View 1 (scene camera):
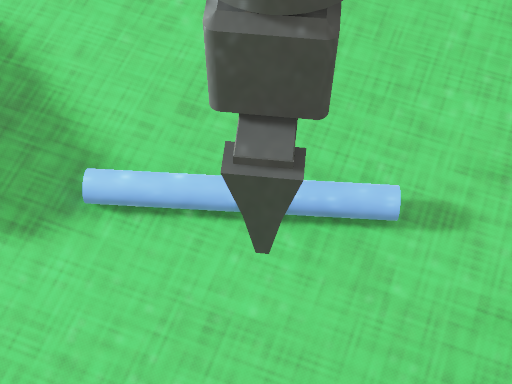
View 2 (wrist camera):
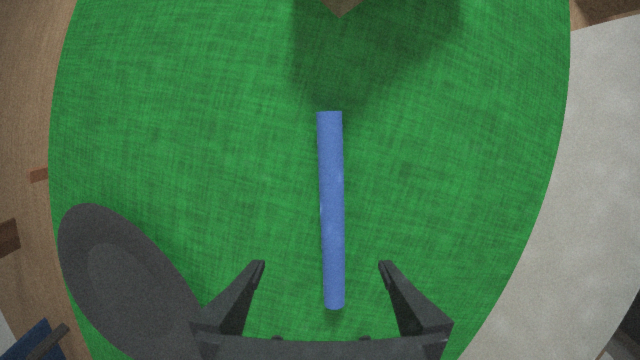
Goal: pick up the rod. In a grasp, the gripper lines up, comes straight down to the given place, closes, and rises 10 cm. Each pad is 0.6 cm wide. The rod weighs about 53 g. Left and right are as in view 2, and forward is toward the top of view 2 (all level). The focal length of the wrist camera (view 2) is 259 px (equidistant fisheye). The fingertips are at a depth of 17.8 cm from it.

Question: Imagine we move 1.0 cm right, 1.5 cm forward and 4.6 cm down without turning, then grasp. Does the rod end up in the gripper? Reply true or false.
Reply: true
